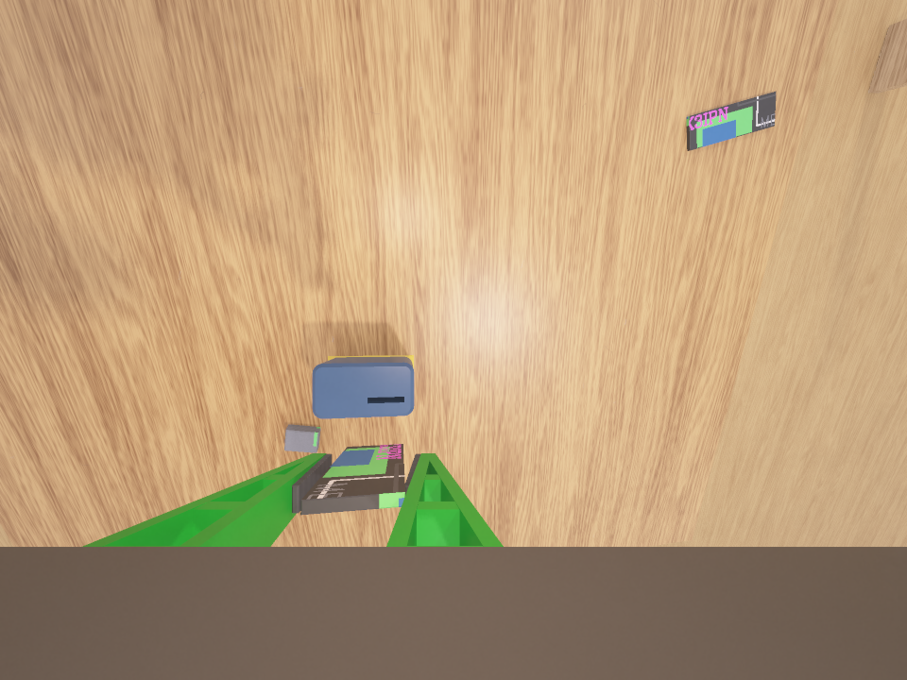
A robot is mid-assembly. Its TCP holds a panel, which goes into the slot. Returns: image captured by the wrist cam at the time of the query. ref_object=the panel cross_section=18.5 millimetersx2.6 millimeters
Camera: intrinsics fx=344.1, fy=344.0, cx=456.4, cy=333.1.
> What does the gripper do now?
Tilt the panel's rear end 9° toward the bottom of the picture, pivoting on its tip. Shift the panel 3.7 mm toward the top of the picture. Then slide it straight in.

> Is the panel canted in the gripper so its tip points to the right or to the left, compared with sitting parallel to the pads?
Left
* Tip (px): (375, 449)
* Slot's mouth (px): (385, 400)
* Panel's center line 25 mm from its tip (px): (369, 465)
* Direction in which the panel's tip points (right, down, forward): [-0.16, 0.15, 0.98]

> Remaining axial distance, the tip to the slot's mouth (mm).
Can't tell exactly from nearly end-on: probably 57 to 77 mm. A look from the side would help.
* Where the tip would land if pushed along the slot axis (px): (385, 407)
